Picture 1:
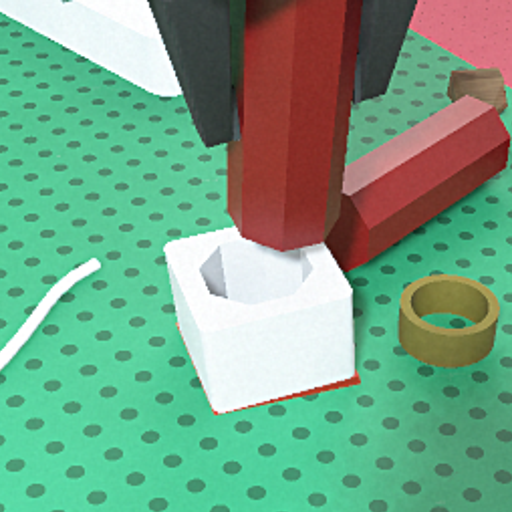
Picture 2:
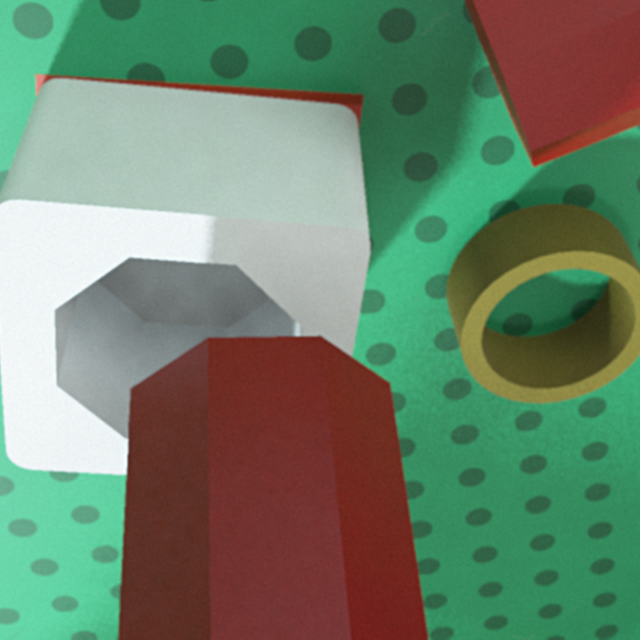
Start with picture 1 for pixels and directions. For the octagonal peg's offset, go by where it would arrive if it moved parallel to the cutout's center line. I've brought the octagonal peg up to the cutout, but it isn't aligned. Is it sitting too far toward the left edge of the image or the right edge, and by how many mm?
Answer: The right edge, 8.8 mm
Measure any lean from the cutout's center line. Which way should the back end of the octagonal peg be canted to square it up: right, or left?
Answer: It should be canted left.
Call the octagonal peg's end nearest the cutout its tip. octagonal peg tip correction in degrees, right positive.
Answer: 6
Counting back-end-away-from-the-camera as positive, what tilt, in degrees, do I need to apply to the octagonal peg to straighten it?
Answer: 8 degrees
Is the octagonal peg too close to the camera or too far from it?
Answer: Too far
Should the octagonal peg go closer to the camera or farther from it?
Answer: Closer
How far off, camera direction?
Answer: 5.9 mm too far from the camera.
